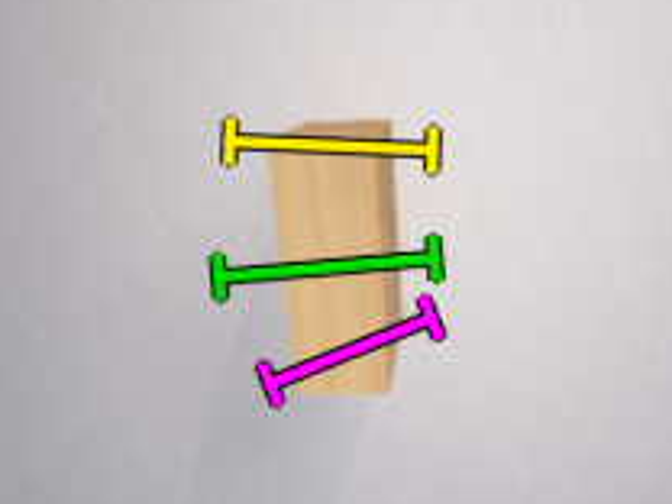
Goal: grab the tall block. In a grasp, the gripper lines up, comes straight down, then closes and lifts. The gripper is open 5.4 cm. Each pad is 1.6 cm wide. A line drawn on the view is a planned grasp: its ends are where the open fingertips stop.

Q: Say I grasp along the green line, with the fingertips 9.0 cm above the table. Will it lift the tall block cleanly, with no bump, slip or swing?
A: No.
